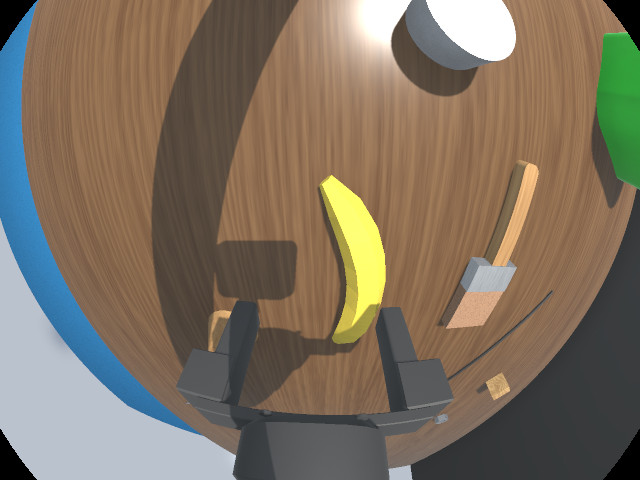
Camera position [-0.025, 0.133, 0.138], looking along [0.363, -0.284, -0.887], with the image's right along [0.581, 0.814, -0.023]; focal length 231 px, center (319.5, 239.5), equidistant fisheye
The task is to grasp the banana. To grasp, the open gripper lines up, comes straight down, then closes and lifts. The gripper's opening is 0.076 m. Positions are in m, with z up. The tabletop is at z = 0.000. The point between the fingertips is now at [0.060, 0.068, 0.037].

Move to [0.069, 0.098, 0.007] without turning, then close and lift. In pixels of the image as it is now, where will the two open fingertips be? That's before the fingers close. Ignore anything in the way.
[307, 276] and [410, 278]

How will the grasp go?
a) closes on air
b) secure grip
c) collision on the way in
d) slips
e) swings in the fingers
b
